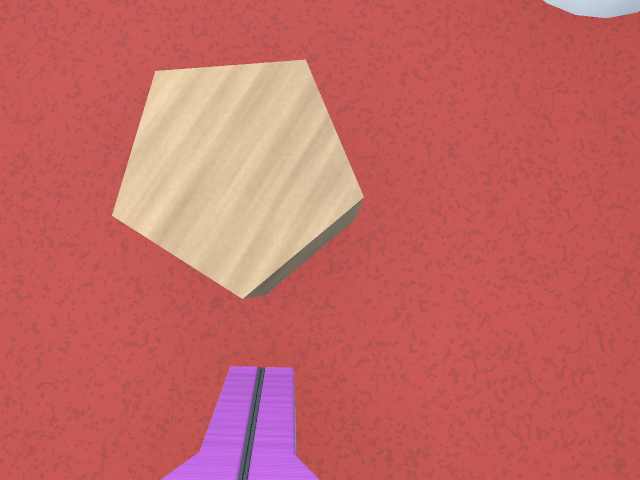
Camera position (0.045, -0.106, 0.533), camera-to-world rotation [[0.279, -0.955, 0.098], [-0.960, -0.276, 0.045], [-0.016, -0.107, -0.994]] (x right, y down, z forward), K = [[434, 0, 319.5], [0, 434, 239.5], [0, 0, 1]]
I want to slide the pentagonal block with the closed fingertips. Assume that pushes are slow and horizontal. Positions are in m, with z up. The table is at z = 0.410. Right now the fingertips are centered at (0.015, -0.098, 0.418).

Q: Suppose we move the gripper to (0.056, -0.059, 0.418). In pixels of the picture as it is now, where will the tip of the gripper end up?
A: (172, 200)

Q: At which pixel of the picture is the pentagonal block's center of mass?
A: (249, 184)

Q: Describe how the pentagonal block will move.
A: It slides, and turns clockwise by about 40° (seen from above).
